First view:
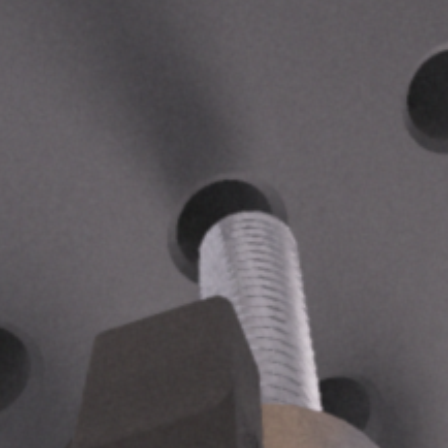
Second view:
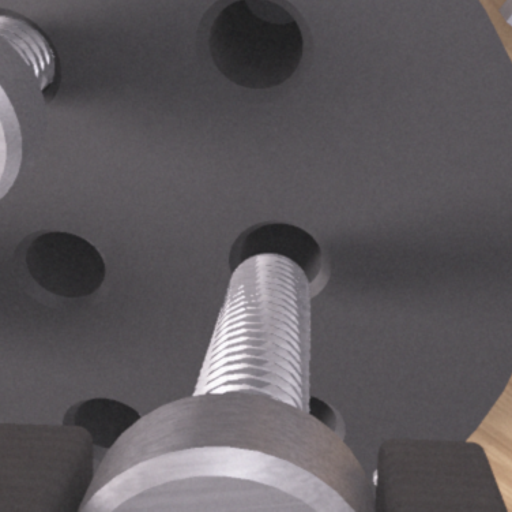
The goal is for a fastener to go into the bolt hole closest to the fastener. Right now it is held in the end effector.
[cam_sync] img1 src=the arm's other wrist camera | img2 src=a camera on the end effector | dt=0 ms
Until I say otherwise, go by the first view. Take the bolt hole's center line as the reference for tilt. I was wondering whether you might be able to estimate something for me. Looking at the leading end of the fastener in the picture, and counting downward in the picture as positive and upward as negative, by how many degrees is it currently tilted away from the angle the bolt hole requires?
-3°
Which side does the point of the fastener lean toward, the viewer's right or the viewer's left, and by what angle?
The viewer's right, 15°
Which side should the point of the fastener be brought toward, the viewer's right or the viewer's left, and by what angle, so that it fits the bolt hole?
The viewer's left, 15°
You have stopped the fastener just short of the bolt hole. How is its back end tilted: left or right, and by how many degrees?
Left, 15°
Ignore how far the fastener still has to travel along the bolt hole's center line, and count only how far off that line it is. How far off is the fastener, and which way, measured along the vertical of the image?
1 mm toward the bottom
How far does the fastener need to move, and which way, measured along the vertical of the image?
1 mm toward the top
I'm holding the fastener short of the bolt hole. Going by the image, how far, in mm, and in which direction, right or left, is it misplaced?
1 mm, right
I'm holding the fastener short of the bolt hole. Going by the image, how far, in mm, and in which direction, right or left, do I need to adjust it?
1 mm, left
